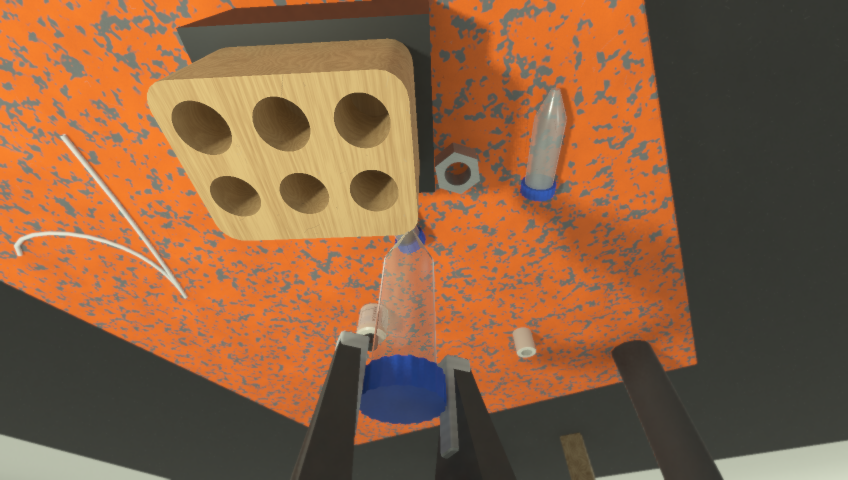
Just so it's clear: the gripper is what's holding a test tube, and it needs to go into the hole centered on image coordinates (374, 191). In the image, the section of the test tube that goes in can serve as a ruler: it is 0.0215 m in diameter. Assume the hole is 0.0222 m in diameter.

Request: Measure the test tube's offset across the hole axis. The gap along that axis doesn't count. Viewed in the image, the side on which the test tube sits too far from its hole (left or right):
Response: Right
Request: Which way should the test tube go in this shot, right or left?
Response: It should go left.
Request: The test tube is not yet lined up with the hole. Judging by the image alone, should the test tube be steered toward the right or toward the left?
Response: Toward the left
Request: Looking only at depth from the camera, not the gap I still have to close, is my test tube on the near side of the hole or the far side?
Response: It's on the far side.
